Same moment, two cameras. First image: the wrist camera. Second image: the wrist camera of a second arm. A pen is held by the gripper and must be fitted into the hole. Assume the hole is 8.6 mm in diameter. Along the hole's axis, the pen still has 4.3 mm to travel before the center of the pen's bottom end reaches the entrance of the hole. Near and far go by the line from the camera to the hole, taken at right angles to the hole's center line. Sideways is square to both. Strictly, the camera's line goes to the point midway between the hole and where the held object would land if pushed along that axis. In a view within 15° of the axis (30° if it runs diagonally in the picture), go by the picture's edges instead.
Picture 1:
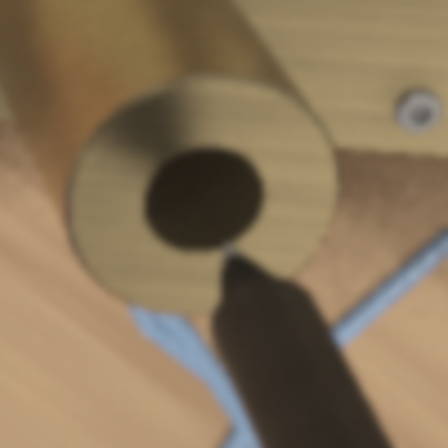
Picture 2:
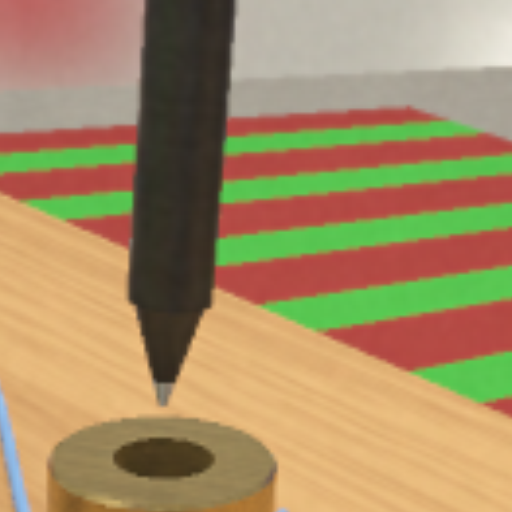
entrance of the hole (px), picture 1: [203, 200]
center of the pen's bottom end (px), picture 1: [227, 248]
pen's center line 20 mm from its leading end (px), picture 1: [311, 418]
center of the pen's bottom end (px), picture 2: [162, 404]
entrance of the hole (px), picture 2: [163, 457]
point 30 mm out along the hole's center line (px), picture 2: [174, 111]
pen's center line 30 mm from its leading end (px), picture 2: [187, 54]
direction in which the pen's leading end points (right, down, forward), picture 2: [-0.13, 0.94, 0.32]
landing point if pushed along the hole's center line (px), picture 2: [161, 451]
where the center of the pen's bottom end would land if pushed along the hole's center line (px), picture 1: [210, 217]
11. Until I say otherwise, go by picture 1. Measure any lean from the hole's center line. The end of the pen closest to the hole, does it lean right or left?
It leans right.
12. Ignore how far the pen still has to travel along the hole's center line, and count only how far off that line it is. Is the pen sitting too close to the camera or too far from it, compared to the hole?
Too far
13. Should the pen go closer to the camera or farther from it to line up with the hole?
Closer
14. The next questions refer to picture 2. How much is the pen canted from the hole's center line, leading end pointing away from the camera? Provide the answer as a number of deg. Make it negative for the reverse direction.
0
